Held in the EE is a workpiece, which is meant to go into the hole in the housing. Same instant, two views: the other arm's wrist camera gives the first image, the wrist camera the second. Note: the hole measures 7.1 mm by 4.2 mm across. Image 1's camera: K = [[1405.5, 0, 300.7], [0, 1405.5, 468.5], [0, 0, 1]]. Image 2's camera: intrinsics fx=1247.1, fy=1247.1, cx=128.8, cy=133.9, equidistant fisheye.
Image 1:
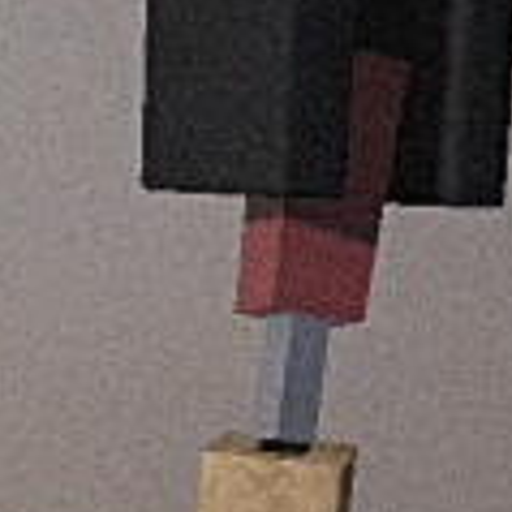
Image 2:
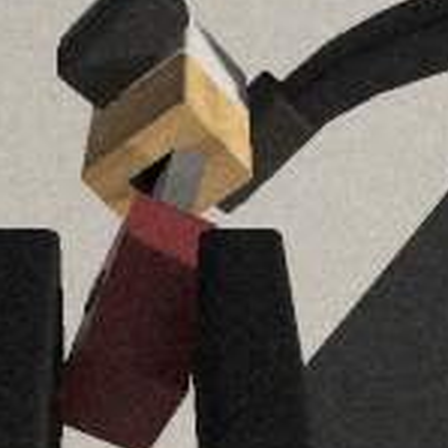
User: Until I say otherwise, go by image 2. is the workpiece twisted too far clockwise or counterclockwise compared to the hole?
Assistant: counterclockwise
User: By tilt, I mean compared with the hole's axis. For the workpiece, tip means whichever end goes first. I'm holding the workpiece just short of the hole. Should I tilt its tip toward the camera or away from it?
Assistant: Away from the camera.
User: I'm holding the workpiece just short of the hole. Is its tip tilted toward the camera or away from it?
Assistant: Toward the camera.
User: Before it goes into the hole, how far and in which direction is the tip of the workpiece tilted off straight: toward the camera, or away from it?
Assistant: 7° toward the camera
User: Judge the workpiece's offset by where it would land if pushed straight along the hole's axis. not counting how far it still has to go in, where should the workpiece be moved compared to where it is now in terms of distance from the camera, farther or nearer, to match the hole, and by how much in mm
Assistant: farther, 1.5 mm
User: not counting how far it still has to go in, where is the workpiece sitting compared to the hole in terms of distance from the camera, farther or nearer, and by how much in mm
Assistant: nearer, 1.5 mm
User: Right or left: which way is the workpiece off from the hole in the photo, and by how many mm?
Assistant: Right, 1.7 mm
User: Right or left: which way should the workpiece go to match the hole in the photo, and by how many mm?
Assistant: Left, 1.7 mm
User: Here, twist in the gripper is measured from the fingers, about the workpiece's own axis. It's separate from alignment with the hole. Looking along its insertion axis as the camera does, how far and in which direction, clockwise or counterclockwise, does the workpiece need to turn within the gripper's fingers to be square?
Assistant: It needs to turn 20° counterclockwise in the fingers.
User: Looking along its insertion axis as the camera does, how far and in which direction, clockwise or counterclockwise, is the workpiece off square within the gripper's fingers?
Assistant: It's 20° clockwise off square in the fingers.
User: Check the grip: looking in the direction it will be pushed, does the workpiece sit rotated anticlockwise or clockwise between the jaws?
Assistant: It sits rotated clockwise between the jaws.
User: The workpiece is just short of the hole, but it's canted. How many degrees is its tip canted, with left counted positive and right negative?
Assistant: -9°
